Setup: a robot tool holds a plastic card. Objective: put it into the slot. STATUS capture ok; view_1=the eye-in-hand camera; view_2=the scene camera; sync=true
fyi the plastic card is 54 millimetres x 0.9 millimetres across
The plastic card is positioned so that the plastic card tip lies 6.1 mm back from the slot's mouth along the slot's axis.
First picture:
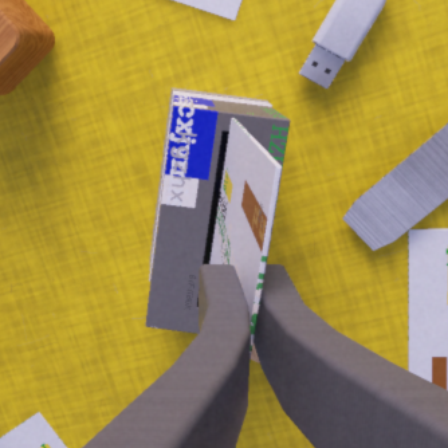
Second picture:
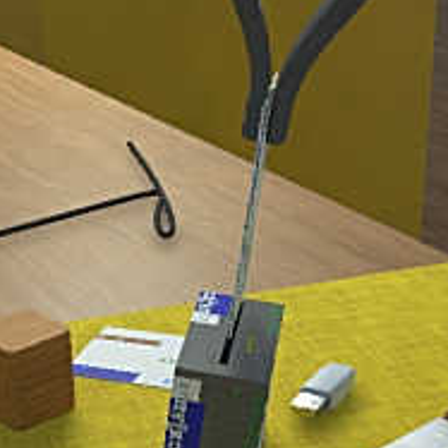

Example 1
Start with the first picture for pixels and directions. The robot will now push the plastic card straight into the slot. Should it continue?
Not yet. Shift the plastic card 2.4 mm left and 5.2 mm farther from the camera. Then guide it straight in.
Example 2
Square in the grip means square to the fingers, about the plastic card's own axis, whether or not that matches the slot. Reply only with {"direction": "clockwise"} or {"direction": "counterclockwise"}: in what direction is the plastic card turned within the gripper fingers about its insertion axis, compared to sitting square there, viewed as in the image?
{"direction": "clockwise"}
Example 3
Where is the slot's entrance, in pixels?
[214, 222]
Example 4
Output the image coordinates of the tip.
[219, 209]
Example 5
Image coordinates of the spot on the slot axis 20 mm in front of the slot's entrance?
[218, 242]
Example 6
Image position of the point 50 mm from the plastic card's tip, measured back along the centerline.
[233, 261]
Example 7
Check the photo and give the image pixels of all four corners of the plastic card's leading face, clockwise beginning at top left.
[230, 122], [233, 122], [208, 292], [205, 291]
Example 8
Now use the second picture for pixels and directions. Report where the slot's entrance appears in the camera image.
[231, 331]
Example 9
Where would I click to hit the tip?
[237, 311]
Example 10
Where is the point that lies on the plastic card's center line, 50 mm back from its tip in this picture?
[256, 187]
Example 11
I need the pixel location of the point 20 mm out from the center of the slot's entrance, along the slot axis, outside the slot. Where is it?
[239, 284]
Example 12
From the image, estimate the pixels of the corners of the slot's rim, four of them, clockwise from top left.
[236, 302], [243, 303], [227, 364], [219, 363]
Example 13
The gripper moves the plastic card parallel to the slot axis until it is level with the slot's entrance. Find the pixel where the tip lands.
[234, 325]
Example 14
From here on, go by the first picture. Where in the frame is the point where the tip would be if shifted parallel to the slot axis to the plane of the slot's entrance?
[218, 204]
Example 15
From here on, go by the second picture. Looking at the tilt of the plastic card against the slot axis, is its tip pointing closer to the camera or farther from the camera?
closer
